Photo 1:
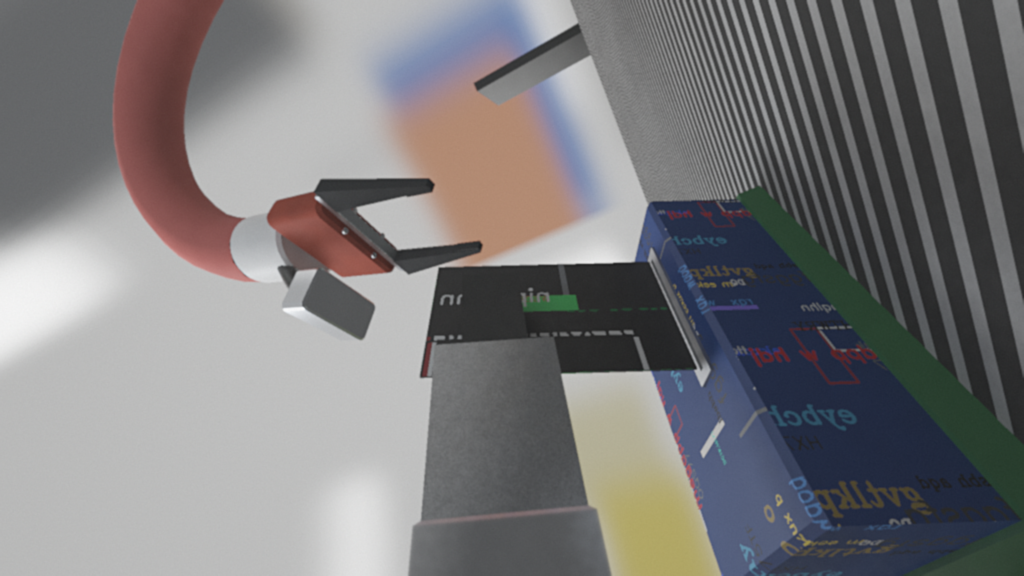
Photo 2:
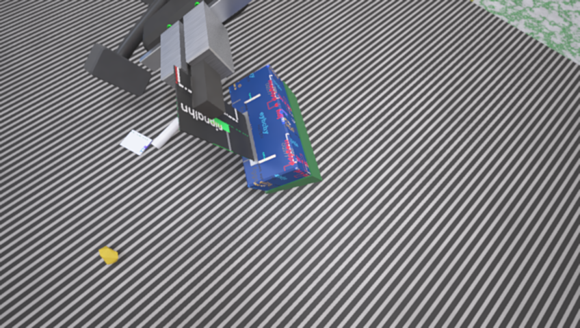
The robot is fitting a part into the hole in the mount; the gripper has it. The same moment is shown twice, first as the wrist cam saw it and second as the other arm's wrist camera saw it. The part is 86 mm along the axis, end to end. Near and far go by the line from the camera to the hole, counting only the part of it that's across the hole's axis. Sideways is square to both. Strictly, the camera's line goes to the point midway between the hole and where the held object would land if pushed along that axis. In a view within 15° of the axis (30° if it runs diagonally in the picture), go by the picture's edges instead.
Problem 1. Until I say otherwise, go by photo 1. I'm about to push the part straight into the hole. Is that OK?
Yes. It's lined up and straight, so slide it straight in.
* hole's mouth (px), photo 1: (673, 307)
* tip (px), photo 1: (670, 308)
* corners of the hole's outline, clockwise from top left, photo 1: (652, 258), (702, 366), (700, 370), (651, 262)
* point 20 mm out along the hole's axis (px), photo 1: (617, 308)
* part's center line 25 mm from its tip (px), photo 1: (600, 310)
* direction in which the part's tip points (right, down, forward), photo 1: [1.00, -0.03, 0.01]
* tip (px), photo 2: (248, 137)
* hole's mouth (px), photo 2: (248, 137)
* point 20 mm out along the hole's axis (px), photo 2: (237, 130)
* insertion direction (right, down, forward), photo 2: [0.41, 0.20, 0.89]
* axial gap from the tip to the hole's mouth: 1 mm
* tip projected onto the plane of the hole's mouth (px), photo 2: (249, 137)
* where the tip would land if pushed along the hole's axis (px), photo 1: (672, 308)
